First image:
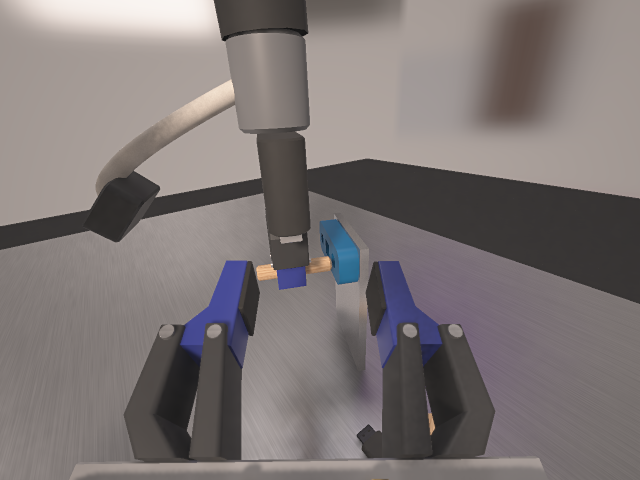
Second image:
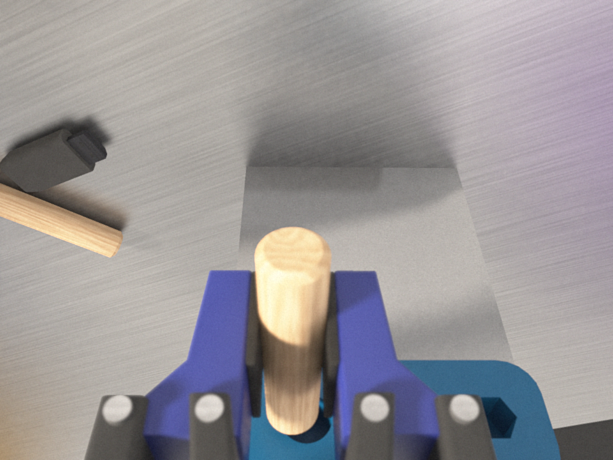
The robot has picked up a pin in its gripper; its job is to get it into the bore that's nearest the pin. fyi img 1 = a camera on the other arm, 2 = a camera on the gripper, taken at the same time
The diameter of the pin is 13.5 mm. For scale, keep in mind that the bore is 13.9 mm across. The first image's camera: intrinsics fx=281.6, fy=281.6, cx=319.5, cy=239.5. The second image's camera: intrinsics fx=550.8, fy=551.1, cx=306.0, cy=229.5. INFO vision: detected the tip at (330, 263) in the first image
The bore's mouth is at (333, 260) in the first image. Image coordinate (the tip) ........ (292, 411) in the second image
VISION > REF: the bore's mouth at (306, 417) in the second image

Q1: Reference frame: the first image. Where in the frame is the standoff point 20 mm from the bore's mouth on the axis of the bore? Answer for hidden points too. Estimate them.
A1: (312, 263)
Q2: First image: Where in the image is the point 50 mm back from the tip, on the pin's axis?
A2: (275, 270)
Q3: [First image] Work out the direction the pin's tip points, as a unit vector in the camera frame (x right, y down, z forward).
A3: [0.98, -0.12, 0.16]
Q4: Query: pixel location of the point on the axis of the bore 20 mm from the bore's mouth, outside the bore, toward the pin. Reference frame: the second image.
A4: (308, 382)
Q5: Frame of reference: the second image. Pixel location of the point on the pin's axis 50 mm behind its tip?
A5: (292, 301)
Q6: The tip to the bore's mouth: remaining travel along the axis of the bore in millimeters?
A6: 3.5 mm
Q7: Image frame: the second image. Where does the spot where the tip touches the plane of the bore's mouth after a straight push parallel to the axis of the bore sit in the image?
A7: (292, 417)
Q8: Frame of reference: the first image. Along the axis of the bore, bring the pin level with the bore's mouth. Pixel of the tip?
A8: (334, 262)
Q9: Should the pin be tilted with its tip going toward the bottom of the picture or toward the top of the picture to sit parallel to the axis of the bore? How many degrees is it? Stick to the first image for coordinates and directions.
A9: 0°
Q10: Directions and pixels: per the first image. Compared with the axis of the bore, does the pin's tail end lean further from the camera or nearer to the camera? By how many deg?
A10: 0°
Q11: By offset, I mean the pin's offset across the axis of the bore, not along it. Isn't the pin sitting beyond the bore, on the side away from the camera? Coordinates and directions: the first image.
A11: No
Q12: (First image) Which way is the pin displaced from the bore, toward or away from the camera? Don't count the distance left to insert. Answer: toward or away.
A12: toward
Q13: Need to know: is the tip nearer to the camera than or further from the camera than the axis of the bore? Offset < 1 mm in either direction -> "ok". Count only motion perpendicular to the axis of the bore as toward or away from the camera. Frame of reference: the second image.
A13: ok
